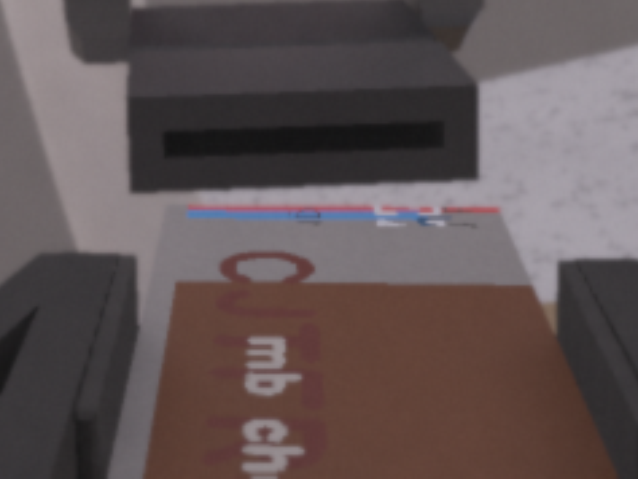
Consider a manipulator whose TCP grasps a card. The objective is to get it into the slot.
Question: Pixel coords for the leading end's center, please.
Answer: (330, 218)
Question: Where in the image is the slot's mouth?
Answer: (303, 139)
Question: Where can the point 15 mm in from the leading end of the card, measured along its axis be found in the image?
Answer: (341, 325)
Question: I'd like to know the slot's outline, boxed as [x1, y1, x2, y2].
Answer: [163, 121, 443, 158]
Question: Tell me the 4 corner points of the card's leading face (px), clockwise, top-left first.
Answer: (166, 203), (497, 206), (498, 233), (167, 231)
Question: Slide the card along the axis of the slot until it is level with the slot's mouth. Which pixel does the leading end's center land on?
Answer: (302, 139)
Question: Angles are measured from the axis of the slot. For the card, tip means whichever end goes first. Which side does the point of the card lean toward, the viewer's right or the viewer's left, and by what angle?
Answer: The viewer's right, 5.8°
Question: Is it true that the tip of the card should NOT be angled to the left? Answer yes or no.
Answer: no
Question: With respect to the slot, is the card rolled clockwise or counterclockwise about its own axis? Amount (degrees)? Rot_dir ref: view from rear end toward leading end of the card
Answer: 0.0°
